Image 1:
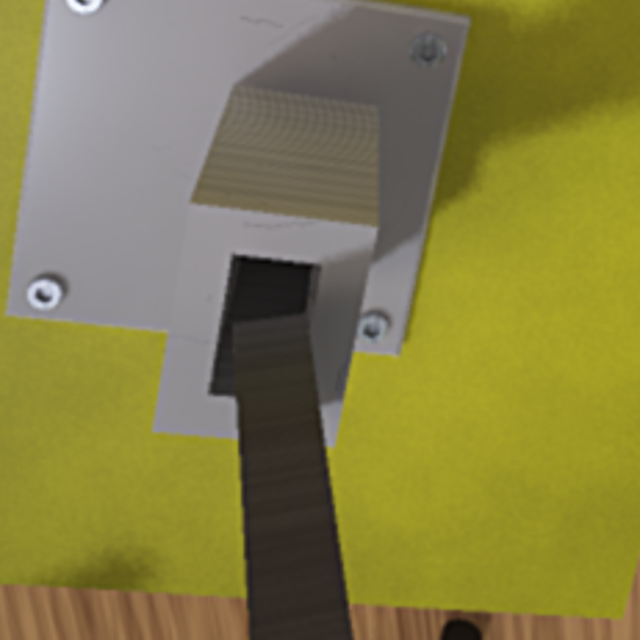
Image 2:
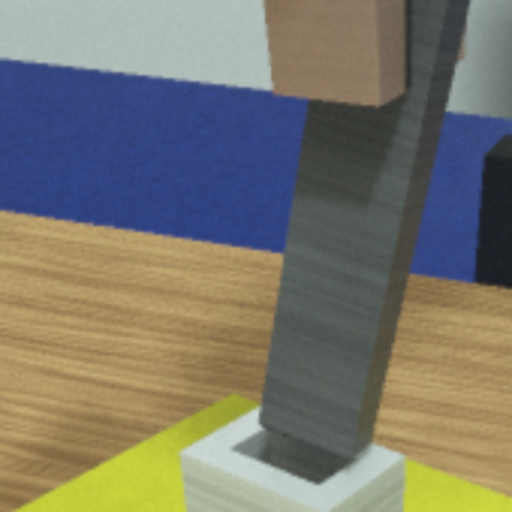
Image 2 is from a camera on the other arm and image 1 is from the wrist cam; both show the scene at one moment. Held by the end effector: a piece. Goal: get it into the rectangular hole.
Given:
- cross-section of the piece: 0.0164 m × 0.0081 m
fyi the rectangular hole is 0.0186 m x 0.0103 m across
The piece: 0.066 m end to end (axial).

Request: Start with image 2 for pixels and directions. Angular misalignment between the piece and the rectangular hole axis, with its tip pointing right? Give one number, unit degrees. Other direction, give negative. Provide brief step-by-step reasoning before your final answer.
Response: Tip at [314, 438]
30 mm back along its center line: [349, 251]
If it were straight, that would be at [309, 251]
The difference has a component of 40.6 px right
At about 6.99 px/mm, that's 40.6 / 6.99 = 5.8 mm
Its tail end leans asin(5.8 / 30) = 11° that way, so its tip points left
=> -11

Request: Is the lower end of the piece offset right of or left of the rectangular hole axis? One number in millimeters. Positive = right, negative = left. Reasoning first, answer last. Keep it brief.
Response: Tip at [314, 438], rectangular hole at [293, 453]
Gap along the axis ≈ 3.3 mm
Pushed straight in, it lands at [314, 456]
Its miss has a component of 21.3 px right
Scale that way ≈ 6.18 px/mm
Offset = 21.3 / 6.18 = 3.4 mm
=> 3.4

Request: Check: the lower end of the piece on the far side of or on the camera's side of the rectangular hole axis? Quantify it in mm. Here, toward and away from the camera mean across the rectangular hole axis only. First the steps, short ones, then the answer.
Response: Image 2: tip at [314, 438], rectangular hole at [293, 453]
Image 1: tip at [271, 371], rectangular hole at [264, 330]
Let g be the gap along the axis, d the offset away from image 2's camera, and s the offset to the right in image 2
s ≈ 3.4 mm
In image 2 it looks 2.5 mm out along the axis: 0.86 g + 0.5 d - 0.01 s = 2.5
In image 1 it looks 4.4 mm out along the axis: 0.52 g - 0.54 d + 0.66 s = 4.4
Solving: g = 3.4 mm, d = -0.7 mm
=> Camera's side, 0.7 mm

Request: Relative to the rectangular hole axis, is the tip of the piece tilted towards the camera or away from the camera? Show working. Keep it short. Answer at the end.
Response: If it were straight, the piece would be seen about 61° from end-on
It's seen about 65° from end-on
Its tail end leans 65 - 61 = 4° away from the camera, so its tip points towards the camera
=> Towards

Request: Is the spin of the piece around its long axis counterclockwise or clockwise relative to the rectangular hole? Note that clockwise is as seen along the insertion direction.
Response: Counterclockwise

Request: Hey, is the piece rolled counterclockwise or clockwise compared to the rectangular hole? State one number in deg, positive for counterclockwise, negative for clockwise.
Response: 11

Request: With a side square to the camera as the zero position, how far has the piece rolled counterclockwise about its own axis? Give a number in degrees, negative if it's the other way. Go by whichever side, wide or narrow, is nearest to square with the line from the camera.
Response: -23
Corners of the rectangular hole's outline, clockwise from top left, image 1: [231, 253], [322, 264], [295, 403], [207, 394]
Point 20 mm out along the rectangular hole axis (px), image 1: [244, 438]
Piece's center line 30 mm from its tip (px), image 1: [292, 593]
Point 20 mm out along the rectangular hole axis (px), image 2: [288, 338]
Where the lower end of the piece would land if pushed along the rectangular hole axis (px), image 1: [273, 355]

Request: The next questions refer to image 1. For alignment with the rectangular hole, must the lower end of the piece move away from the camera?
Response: No

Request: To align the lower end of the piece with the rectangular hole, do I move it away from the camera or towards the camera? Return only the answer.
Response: Towards
